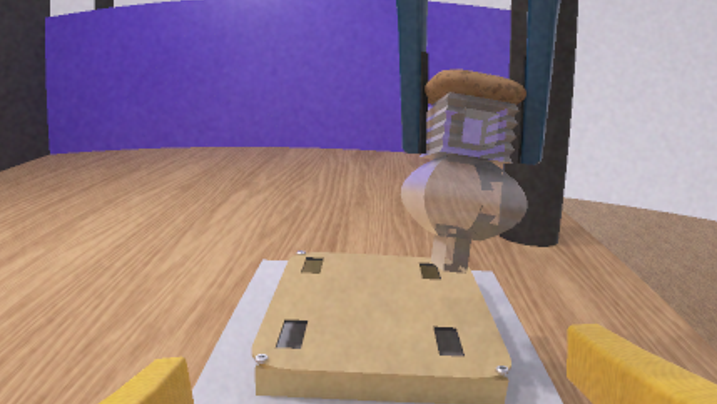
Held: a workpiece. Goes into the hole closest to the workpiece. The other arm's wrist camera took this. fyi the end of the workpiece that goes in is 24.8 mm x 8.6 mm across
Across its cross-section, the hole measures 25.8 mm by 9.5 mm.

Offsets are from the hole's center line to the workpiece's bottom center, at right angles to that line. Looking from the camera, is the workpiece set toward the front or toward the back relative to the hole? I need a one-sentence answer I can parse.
It is set toward the back.

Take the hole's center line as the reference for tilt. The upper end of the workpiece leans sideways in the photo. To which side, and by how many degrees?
Right, 1.7°

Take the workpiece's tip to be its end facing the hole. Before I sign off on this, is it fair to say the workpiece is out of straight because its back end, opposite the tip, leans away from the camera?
Yes

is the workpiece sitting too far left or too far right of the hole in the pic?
too far left

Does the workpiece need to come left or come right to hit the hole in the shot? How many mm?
Right, 3.3 mm

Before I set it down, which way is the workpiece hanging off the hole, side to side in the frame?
Left
